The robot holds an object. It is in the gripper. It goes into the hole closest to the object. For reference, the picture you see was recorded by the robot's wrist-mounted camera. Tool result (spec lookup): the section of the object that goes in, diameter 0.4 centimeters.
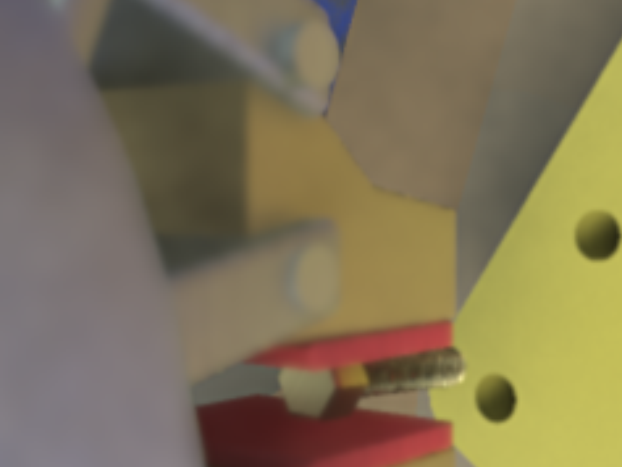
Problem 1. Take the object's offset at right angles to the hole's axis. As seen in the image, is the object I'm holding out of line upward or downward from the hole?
upward
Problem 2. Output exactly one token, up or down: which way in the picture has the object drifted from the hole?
up
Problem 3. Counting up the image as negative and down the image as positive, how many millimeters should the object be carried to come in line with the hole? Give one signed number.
+4 mm
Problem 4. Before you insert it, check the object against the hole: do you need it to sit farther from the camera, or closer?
Farther
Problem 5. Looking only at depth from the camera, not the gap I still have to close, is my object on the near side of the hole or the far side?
It's on the near side.
